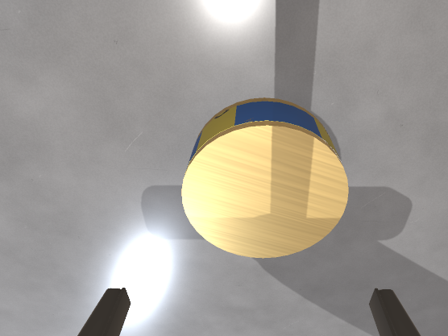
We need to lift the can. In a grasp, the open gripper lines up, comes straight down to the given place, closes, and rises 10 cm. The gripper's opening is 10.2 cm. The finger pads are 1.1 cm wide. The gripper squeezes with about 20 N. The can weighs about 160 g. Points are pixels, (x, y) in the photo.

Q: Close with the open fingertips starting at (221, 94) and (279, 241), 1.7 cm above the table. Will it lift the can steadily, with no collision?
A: Yes.
